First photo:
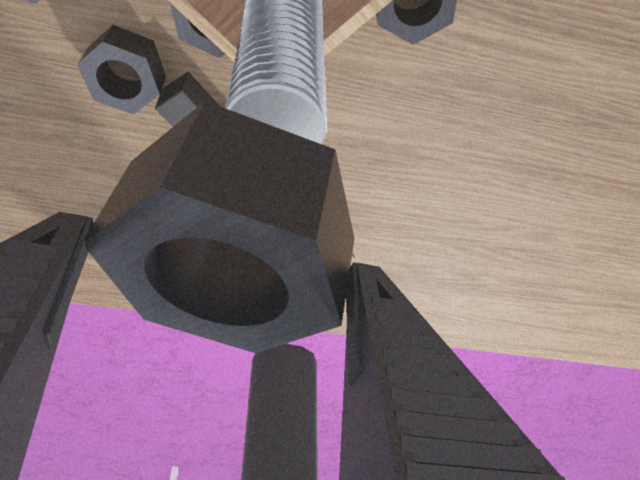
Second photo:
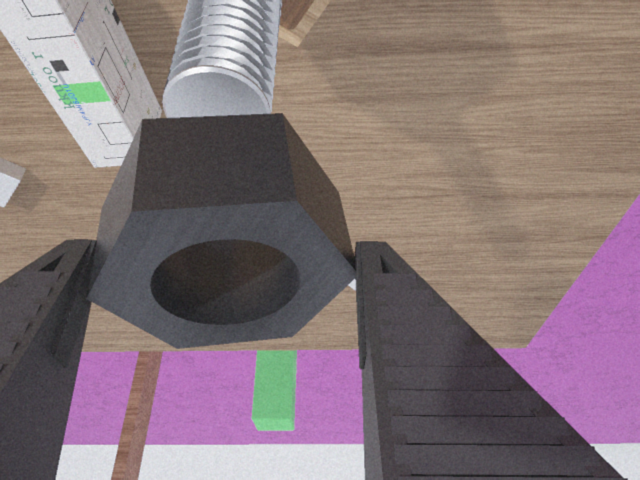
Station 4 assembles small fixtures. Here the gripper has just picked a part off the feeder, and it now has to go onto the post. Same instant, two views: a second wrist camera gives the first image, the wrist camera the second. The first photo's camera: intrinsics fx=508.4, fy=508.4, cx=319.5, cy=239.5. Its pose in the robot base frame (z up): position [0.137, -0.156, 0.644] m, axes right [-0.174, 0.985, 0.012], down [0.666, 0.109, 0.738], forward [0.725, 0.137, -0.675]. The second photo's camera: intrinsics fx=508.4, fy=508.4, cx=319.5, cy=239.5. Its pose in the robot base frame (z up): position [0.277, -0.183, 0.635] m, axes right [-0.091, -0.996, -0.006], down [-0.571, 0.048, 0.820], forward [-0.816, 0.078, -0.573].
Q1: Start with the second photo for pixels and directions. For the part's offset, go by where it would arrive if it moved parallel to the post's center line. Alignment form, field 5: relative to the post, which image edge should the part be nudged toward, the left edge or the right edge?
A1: Left edge

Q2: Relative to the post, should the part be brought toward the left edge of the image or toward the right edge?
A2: It should be brought toward the left edge.

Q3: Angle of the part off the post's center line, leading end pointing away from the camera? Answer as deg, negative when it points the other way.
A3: 7

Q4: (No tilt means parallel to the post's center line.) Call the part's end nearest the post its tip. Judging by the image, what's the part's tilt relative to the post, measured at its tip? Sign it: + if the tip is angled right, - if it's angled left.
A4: -7°

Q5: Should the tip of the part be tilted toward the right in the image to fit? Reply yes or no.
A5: yes

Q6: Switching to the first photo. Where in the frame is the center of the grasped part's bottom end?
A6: x=247, y=199

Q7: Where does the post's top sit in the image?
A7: x=274, y=132

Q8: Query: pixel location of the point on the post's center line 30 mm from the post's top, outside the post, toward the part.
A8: x=266, y=229

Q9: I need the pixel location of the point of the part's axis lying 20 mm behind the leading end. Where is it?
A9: x=217, y=284

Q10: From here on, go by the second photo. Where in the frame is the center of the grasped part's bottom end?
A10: x=224, y=198

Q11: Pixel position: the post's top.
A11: x=216, y=114

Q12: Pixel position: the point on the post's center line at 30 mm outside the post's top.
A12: x=196, y=225

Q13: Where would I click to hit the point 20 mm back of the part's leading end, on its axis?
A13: x=227, y=284

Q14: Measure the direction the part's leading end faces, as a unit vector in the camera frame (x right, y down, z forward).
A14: [-0.15, -0.76, 0.63]

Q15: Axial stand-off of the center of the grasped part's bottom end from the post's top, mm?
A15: 23.5 mm

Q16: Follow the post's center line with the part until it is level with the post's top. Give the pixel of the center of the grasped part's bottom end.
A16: x=236, y=114

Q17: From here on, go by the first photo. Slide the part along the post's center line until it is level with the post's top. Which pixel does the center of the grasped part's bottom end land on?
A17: x=256, y=127

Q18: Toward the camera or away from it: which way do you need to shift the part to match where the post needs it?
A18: Away

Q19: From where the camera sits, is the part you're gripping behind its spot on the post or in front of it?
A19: In front
